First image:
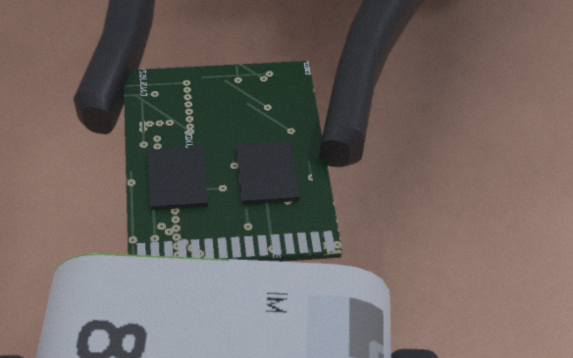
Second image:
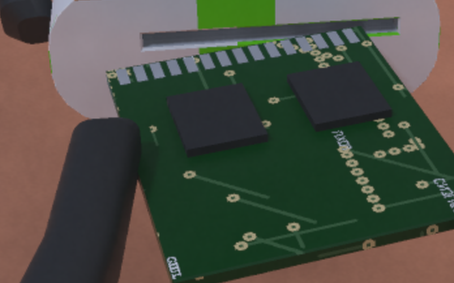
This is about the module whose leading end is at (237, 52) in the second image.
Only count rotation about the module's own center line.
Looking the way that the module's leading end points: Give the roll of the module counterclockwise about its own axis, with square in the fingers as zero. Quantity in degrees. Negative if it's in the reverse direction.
2

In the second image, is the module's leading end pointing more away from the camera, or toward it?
Away

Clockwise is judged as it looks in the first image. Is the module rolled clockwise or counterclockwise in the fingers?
Clockwise

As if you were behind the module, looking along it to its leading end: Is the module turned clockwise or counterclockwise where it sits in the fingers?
Counterclockwise
